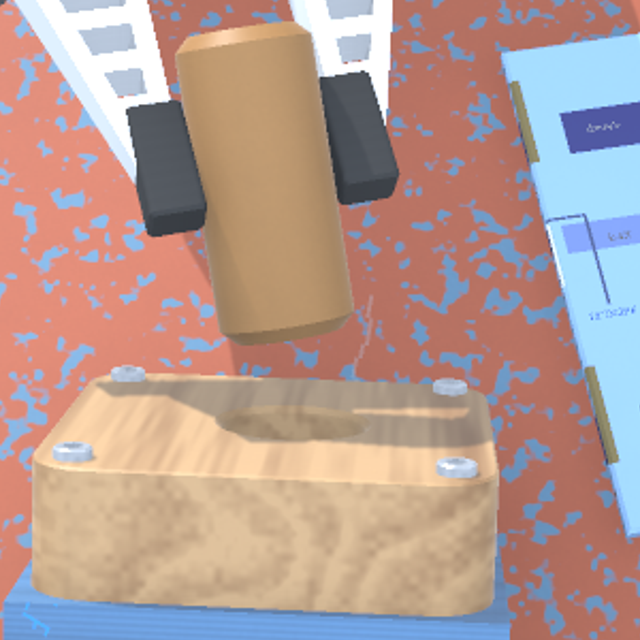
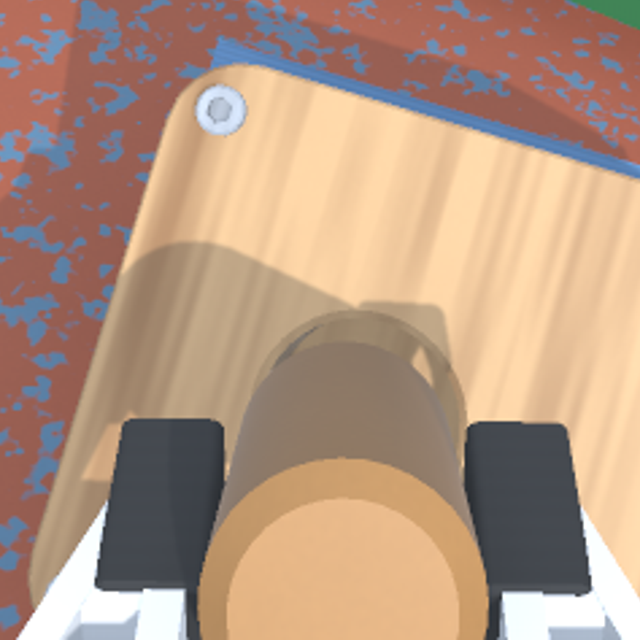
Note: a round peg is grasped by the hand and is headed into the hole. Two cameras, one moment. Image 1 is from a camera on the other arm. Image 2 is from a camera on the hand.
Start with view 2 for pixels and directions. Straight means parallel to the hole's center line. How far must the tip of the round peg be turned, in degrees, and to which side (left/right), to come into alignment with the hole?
9 degrees, right
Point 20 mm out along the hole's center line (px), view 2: (318,455)
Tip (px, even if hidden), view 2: (344,442)
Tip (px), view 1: (289,334)
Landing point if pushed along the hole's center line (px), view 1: (286,422)
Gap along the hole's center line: 12.3 mm
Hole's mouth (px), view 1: (293,422)
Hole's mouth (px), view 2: (356,423)

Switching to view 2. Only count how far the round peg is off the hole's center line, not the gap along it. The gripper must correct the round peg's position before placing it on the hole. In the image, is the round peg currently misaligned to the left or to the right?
To the right
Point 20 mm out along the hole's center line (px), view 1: (297,279)
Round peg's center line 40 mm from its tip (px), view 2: (343,604)
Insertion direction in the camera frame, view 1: [-0.03, 0.99, 0.15]
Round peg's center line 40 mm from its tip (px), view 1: (243,44)

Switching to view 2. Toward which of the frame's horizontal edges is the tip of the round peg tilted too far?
Toward the top edge

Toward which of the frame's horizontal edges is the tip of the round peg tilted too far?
Toward the top edge
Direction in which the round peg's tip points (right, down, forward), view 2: [0.00, 0.02, 1.00]
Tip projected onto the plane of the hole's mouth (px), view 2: (365,423)
